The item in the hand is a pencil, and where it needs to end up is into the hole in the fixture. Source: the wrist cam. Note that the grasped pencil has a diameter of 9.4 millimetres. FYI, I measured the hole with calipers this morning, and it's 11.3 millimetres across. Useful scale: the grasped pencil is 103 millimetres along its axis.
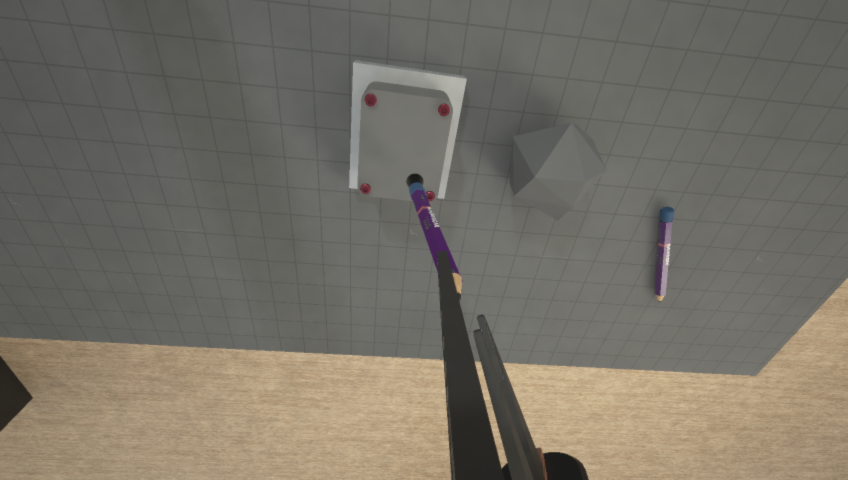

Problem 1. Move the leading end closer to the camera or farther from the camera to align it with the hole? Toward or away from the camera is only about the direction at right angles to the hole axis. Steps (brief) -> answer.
Leading end at (416,189), hole at (414,181)
Gap along the axis ≈ 14.4 mm
Pushed straight in, it lands at (415,179)
Its miss has a component of 1.9 px closer to the camera
Scale that way ≈ 1.45 px/mm
Offset = 1.9 / 1.45 = 1.3 mm
=> farther
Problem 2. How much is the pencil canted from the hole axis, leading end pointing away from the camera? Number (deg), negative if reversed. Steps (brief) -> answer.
Leading end at (416,189)
50 mm back along its center line: (431,229)
If it were straight, that would be at (417,231)
The difference has a component of 0.4 px closer to the camera
At about 1.74 px/mm, that's 0.4 / 1.74 = 0.2 mm
Its rear end leans asin(0.2 / 50) = 0° that way
=> 0
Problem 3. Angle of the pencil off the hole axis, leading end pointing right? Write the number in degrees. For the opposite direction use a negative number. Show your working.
Leading end at (416,189)
50 mm back along its center line: (431,229)
If it were straight, that would be at (417,231)
The difference has a component of 14.7 px right
At about 2.02 px/mm, that's 14.7 / 2.02 = 7.3 mm
Its rear end leans asin(7.3 / 50) = 8° that way, so its leading end points left
=> -8
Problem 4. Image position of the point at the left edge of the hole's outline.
(406,181)
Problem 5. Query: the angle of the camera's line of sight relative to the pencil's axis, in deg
25
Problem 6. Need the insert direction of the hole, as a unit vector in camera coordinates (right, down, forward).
[-0.02, -0.54, 0.84]
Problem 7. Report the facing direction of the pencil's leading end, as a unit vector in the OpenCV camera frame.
[-0.16, -0.53, 0.83]
